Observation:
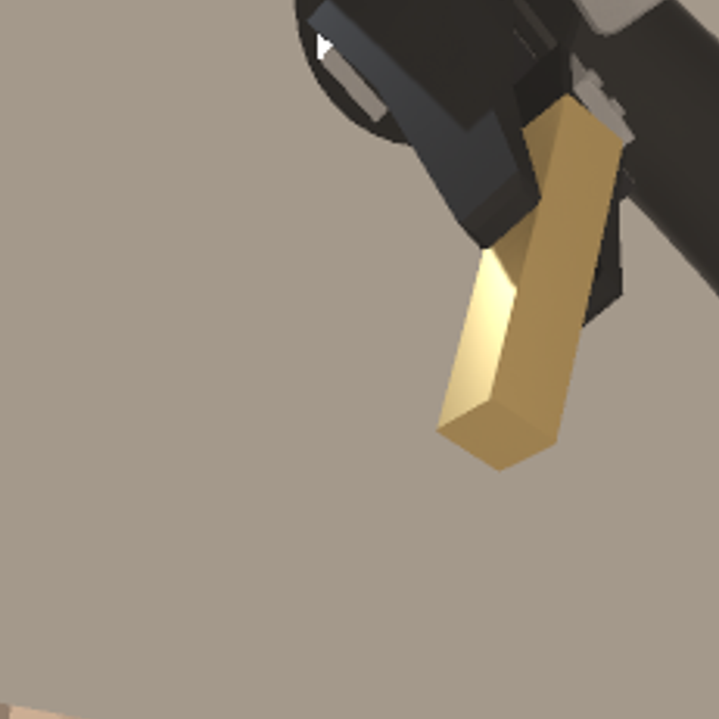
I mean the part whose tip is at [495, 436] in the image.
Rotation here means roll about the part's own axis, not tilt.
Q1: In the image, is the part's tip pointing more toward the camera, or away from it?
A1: Toward
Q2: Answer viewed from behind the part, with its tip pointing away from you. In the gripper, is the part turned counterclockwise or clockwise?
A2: Clockwise
